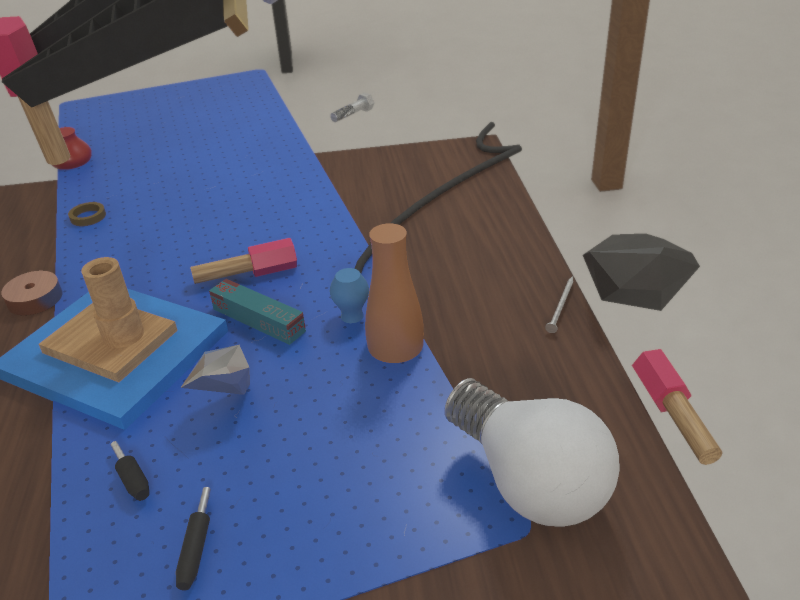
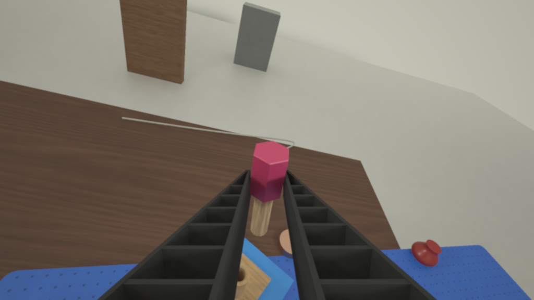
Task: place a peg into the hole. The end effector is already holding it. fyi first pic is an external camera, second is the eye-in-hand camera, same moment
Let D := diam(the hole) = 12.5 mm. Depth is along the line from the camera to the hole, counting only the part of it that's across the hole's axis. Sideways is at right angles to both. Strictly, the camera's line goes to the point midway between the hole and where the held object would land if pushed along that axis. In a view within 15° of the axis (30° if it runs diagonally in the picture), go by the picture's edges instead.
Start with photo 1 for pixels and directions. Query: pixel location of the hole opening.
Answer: (100, 267)

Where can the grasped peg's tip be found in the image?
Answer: (58, 158)

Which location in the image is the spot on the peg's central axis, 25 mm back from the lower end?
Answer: (40, 116)

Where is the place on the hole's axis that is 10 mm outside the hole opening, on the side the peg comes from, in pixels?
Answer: (95, 252)

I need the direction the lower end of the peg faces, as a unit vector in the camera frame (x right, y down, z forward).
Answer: [0.04, 0.71, 0.71]

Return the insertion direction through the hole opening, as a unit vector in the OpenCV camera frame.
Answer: [0.05, 0.79, 0.61]

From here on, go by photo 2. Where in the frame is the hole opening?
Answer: (239, 273)

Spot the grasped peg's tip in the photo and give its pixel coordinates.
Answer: (258, 228)

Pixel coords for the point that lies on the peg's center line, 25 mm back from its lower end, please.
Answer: (262, 206)

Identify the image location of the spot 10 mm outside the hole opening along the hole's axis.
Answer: (241, 268)

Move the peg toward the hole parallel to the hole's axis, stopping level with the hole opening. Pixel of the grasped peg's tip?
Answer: (241, 270)

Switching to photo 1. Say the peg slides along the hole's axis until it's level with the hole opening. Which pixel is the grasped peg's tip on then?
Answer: (96, 265)

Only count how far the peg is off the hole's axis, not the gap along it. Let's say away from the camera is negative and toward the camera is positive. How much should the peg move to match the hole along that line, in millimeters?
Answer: +2.7 mm

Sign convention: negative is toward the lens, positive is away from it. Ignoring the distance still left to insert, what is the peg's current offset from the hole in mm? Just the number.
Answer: 2.7

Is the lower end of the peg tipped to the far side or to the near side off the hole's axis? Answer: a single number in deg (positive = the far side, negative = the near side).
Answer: 7.0

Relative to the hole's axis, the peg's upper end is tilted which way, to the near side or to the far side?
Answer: near side

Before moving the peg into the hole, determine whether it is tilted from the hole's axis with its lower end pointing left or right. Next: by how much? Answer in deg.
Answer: 3.2° right

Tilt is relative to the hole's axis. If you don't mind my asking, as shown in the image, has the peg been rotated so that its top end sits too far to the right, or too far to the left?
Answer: Its top end sits 3.2° too far to the left.
